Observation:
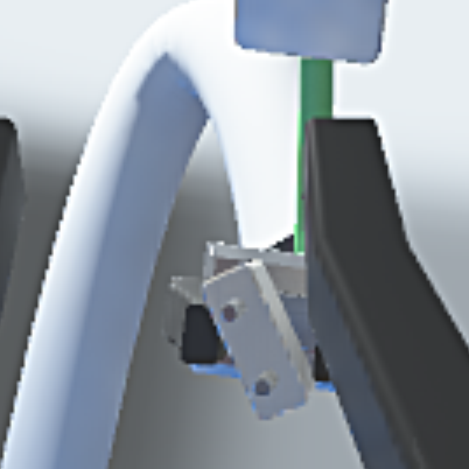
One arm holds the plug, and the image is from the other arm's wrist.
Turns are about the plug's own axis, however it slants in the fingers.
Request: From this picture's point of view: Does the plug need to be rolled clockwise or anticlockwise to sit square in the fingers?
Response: Clockwise

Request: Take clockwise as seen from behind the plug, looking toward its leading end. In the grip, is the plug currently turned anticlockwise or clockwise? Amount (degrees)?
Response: Clockwise, 32 degrees
